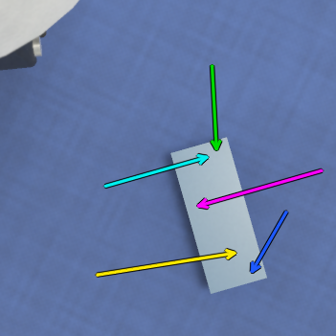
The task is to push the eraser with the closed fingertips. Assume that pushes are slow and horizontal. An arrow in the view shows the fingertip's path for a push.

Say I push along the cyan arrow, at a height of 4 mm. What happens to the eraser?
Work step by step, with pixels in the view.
The push goes from (105, 186) to (206, 157).
In the view, it goes mostly right.
The center of mass is at (218, 214).
The push's line passes above the center of mass.
Pushing right, above the center of mass, turns it clockwise.
Answer: It slides, and turns clockwise by about 40° (seen from above).
